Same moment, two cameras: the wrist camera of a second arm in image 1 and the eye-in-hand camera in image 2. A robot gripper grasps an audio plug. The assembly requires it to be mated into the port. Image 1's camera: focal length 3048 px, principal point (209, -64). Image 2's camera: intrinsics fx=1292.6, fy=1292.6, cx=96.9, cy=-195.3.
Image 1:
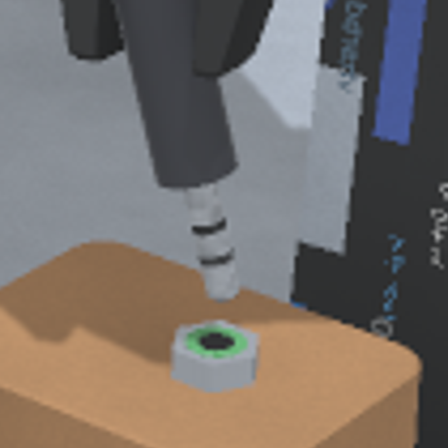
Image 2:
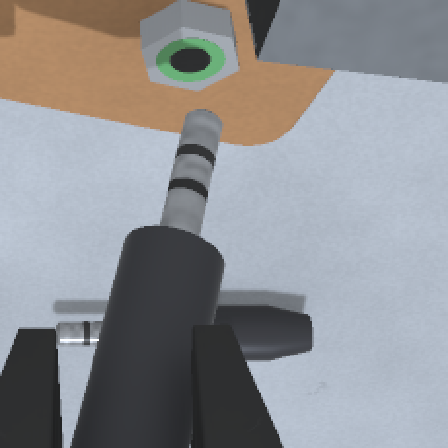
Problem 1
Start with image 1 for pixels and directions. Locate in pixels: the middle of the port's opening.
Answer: (216, 342)
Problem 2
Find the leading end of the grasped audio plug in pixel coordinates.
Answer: (225, 296)
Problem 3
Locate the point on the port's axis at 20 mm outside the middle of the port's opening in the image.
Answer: (223, 167)
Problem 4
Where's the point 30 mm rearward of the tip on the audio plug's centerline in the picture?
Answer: (163, 25)
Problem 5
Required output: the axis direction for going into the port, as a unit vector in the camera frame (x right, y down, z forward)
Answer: [-0.04, 0.93, 0.36]
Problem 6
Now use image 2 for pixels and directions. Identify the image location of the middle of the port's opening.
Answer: (190, 60)
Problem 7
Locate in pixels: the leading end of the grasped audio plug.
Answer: (204, 117)
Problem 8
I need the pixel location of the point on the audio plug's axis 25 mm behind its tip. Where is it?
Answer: (144, 383)
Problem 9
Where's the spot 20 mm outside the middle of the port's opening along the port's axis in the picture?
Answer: (205, 256)
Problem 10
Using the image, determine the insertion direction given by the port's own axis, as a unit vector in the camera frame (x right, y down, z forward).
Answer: [-0.01, -0.66, 0.75]
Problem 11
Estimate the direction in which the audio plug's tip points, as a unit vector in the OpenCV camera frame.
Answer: [0.25, -0.64, 0.73]
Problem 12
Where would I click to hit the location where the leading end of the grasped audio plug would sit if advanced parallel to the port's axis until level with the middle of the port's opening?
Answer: (200, 64)
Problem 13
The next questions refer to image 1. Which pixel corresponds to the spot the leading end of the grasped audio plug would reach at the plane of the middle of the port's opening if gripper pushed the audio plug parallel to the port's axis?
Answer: (223, 347)
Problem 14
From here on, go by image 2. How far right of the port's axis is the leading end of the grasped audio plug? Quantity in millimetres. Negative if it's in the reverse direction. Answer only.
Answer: 1
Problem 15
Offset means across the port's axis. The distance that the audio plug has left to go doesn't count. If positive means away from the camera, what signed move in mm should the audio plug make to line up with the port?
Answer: -1 mm
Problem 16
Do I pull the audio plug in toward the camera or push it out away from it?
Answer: Pull it in toward the camera, 1 mm.
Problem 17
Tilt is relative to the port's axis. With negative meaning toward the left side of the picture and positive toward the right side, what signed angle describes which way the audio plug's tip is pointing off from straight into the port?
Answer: +15°
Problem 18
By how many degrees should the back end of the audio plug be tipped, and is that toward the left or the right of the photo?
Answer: 15°, toward the right.
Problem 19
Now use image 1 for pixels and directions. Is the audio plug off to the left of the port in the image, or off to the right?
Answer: It's off to the right.
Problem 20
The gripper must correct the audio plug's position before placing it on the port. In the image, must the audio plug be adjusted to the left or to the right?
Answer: To the left
